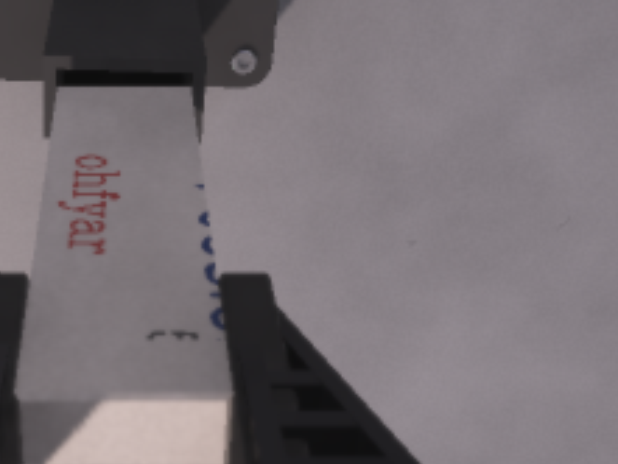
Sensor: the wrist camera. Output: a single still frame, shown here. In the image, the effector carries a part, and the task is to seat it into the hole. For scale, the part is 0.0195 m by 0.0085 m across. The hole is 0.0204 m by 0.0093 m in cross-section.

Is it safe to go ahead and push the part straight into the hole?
Yes. It's lined up and straight, so push it straight in.

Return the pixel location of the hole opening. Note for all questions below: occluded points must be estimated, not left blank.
[123, 100]

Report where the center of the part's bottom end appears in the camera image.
[124, 111]

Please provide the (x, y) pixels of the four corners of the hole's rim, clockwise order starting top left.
[56, 68], [192, 73], [189, 131], [56, 126]

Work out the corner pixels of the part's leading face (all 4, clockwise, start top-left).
[61, 88], [186, 88], [185, 135], [62, 134]

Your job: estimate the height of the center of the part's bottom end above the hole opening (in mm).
4.1

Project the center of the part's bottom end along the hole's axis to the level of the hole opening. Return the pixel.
[124, 101]
